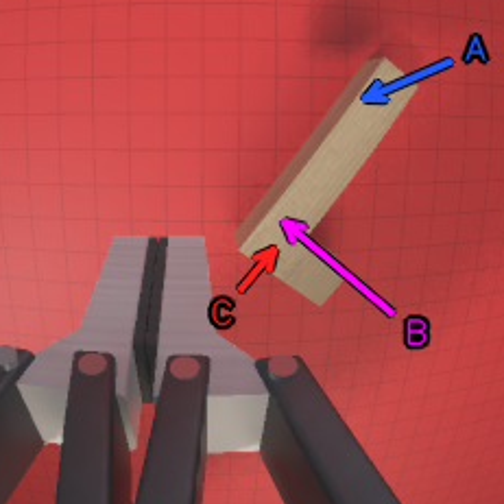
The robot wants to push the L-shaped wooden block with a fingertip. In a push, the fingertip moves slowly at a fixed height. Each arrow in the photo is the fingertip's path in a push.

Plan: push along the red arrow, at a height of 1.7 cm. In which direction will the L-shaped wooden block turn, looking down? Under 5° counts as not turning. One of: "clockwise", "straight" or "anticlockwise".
straight
